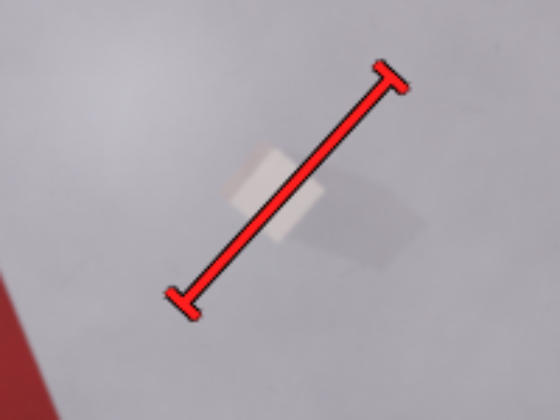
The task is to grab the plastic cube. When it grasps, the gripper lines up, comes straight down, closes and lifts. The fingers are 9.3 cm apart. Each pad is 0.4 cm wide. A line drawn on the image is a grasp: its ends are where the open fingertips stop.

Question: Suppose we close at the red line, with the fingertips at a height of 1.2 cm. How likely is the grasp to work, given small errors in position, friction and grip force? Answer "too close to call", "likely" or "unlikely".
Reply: likely
